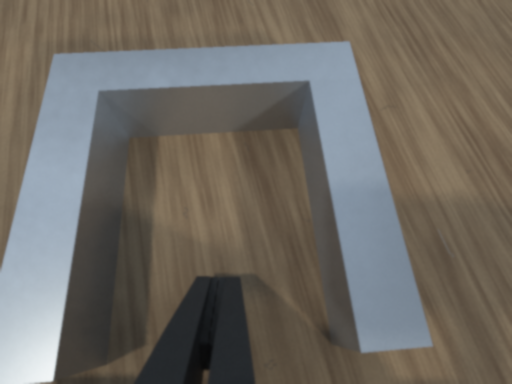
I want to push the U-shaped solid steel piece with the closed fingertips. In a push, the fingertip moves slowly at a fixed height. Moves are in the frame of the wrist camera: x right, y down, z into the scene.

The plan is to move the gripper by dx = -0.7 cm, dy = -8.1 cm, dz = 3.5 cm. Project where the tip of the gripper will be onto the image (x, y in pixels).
(213, 75)

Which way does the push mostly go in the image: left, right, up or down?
up

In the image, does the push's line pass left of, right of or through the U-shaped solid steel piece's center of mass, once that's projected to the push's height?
Through it

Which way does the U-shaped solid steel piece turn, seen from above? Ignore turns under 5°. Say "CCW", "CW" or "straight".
straight
